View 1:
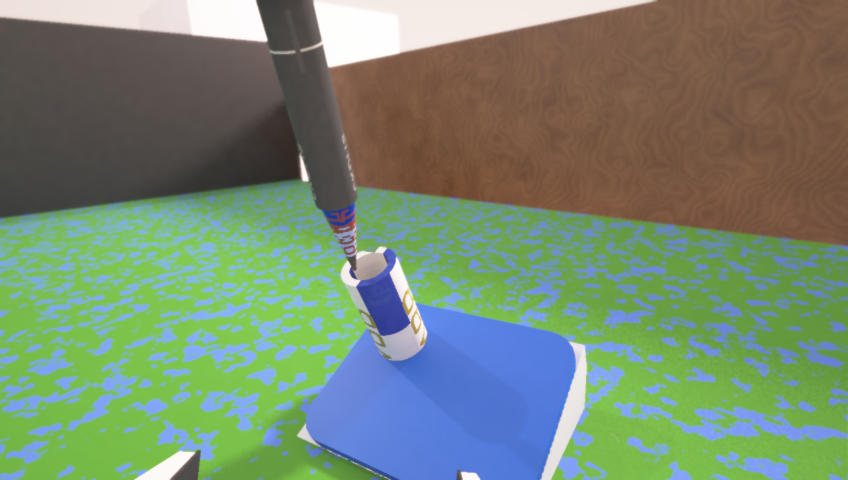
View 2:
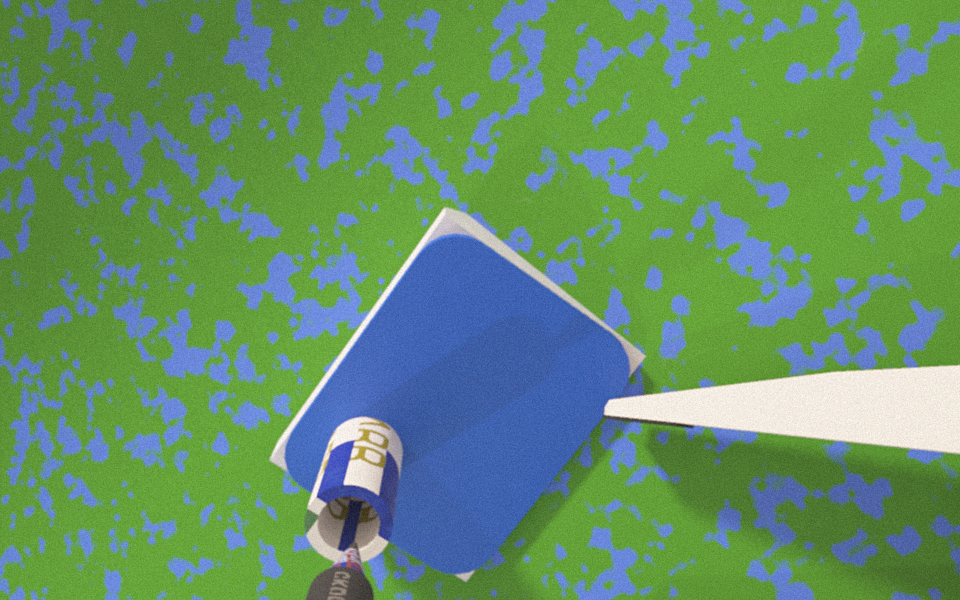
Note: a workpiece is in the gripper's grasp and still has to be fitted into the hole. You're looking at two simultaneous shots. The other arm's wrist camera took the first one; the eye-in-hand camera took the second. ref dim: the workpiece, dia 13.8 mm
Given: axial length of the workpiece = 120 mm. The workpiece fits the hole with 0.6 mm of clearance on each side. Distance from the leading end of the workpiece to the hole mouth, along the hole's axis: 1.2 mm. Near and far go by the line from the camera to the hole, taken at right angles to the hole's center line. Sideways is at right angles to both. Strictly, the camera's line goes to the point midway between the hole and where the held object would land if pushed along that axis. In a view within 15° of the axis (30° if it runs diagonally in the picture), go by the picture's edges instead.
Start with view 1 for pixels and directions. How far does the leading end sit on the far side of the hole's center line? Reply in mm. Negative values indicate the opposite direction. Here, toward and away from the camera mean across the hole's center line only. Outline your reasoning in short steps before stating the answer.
View 1: leading end at [354, 269], hole at [368, 265]
View 2: leading end at [354, 545], hole at [348, 524]
Let g be the gap along the axis, d the offset away from view 1's camera, and s the offset to the right in view 1
s ≈ -5.0 mm
In view 1 it looks 0.9 mm out along the axis: 0.81 g + 0.58 d + 0.01 s = 0.9
In view 2 it looks 2.5 mm across the axis (right is positive): -0.88 d - 0.48 s = 2.5
Solving: g = 1.3 mm, d = -0.1 mm
Answer: -0.1
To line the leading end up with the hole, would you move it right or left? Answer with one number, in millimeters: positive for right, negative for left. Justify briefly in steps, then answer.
Leading end at [354, 269], hole at [368, 265]
Gap along the axis ≈ 1.2 mm
Pushed straight in, it lands at [356, 271]
Its miss has a component of 14.0 px left
Scale that way ≈ 2.78 px/mm
Offset = 14.0 / 2.78 = 5.0 mm
Answer: +5.0
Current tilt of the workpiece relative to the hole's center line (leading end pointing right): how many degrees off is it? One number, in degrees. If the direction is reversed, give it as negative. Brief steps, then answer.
Leading end at [354, 269]
50 mm back along its center line: [321, 141]
If it were straight, that would be at [295, 146]
The difference has a component of 25.7 px right
At about 3.41 px/mm, that's 25.7 / 3.41 = 7.5 mm
Its tail end leans asin(7.5 / 50) = 9° that way, so its leading end points left
Answer: -9
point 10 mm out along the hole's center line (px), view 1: [359, 244]
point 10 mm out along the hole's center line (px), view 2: [343, 546]
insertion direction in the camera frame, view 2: [-0.03, -0.26, 0.97]
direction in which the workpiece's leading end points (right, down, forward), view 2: [-0.04, -0.10, 0.99]
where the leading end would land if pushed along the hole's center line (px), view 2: [355, 542]
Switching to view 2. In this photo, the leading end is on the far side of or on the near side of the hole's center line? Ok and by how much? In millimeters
4.4 mm to the far side
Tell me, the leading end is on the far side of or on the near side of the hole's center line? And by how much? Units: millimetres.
4.4 mm to the far side
